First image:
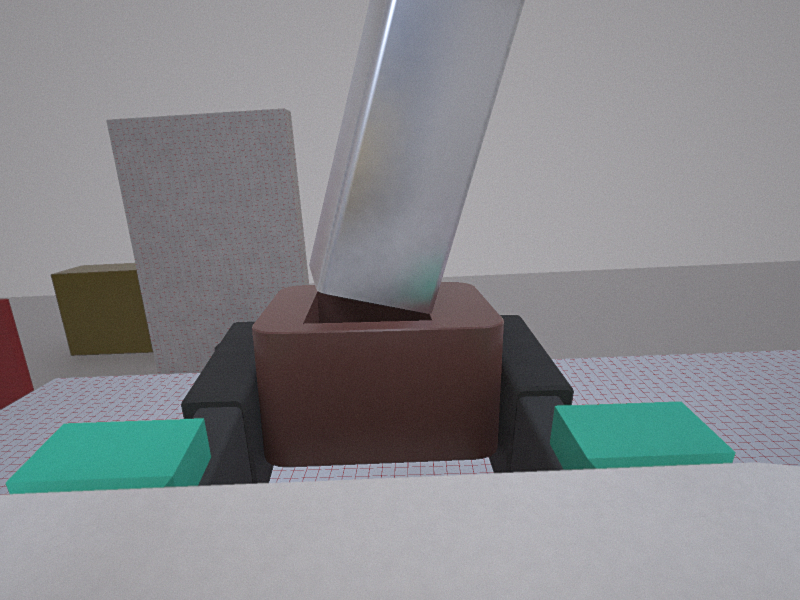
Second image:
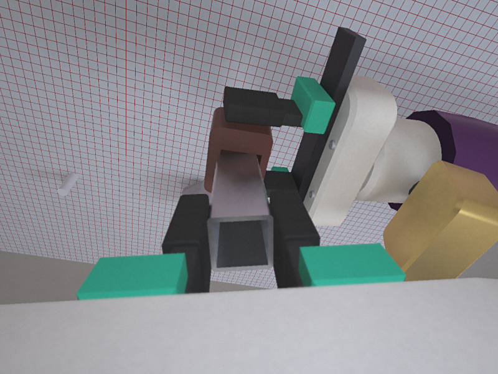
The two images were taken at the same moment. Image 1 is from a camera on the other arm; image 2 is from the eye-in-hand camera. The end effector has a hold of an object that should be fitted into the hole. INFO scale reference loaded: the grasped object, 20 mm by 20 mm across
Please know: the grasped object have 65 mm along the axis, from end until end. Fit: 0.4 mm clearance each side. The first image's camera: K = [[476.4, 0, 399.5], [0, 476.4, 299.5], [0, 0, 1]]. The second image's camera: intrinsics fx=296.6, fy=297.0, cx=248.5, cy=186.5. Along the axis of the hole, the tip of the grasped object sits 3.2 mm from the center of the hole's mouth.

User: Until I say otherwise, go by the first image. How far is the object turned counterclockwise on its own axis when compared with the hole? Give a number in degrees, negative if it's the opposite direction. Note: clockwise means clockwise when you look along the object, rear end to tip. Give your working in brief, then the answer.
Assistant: Across its tip, its midline runs from [312, 276] to [417, 297]
Matched to the hole, that would run from [312, 273] to [419, 300]
So it's rolled about 11° counterclockwise
So: +11

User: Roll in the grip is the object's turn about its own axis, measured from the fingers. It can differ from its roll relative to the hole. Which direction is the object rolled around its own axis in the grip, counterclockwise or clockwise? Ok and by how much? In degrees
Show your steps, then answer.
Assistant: Across its tip, its midline runs from [312, 276] to [417, 297]
Square in the fingers, that would run from [312, 276] to [417, 297]
So it's rolled about 0°
So: 0 degrees

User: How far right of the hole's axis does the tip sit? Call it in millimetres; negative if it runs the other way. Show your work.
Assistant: Tip at [366, 287], hole at [368, 304]
Gap along the axis ≈ 3.2 mm
Pushed straight in, it lands at [367, 304]
Its miss has a component of 1.1 px left
Scale that way ≈ 5.48 px/mm
Offset = 1.1 / 5.48 = 0.2 mm
So: -0.2

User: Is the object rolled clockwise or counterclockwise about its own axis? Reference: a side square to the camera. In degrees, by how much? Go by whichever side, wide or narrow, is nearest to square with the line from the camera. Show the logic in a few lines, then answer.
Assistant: Across its tip, its midline runs from [312, 276] to [417, 297]
Square to the camera, that would run from [312, 273] to [419, 301]
So it's rolled about 14° counterclockwise
So: counterclockwise, 14 degrees

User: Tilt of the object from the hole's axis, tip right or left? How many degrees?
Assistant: left, 16 degrees

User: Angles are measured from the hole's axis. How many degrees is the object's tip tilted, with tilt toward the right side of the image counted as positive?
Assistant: -16°
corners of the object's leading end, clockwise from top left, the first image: [308, 263], [404, 283], [434, 314], [317, 292]
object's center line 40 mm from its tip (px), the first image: [427, 54]
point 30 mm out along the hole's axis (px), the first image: [363, 130]
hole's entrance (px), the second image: [238, 169]
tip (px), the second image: [237, 173]
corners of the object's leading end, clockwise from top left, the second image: [216, 155], [256, 153], [257, 189], [219, 191]
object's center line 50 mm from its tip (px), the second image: [240, 221]
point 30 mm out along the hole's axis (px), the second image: [237, 208]
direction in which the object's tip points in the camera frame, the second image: [-0.05, -0.39, 0.92]
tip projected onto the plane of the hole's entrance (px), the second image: [237, 169]

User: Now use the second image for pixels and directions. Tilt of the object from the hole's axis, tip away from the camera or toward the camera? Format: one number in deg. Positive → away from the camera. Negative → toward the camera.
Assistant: +16

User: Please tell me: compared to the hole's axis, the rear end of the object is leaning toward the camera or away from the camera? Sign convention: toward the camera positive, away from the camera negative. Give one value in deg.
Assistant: +16
